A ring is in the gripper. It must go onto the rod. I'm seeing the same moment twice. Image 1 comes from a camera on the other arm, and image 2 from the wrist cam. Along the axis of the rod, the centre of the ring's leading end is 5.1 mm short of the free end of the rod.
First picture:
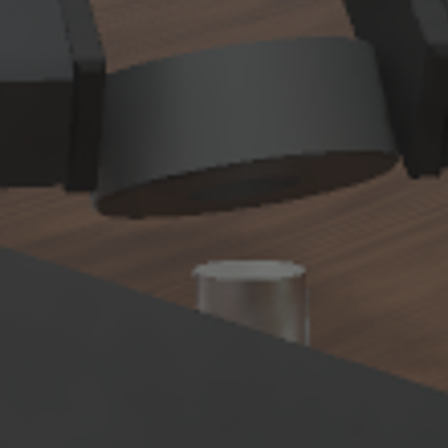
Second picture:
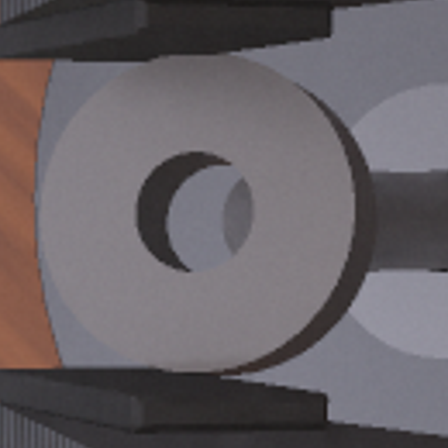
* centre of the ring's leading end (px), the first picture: (245, 188)
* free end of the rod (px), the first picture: (249, 269)
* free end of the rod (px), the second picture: (267, 221)
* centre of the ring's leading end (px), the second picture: (223, 222)
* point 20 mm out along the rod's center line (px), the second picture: (84, 220)
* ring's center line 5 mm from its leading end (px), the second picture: (204, 215)
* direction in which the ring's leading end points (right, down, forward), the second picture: [0.36, 0.05, 0.93]
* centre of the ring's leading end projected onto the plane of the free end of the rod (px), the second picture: (267, 222)
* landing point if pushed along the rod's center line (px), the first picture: (250, 269)

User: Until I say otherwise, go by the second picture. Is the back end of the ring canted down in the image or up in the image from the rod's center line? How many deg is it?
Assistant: up, 4.8°

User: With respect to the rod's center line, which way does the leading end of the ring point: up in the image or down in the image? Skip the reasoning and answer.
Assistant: down

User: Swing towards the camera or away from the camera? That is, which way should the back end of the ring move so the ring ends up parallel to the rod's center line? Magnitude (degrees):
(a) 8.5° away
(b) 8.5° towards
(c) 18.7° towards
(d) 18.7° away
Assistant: d

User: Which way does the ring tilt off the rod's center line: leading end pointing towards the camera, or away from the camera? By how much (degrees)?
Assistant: away, 18.7°
